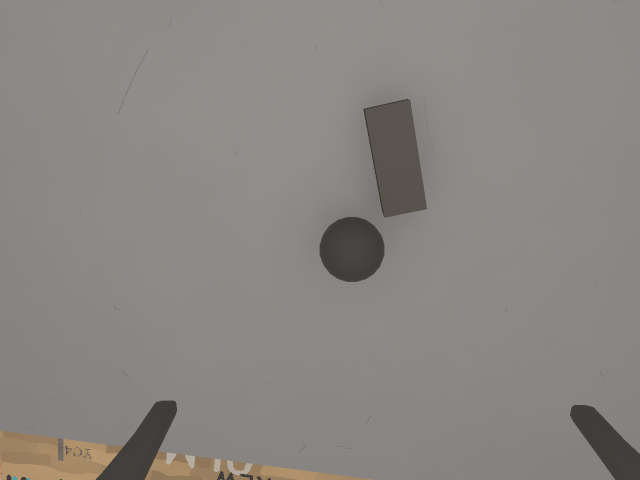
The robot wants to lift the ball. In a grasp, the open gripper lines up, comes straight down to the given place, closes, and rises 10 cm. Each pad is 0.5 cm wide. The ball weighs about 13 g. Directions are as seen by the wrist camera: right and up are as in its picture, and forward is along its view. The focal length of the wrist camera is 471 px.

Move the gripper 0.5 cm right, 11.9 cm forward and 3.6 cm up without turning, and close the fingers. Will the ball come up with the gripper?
No

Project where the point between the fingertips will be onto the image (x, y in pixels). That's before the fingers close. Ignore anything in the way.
(355, 253)

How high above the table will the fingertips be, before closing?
3.1 cm
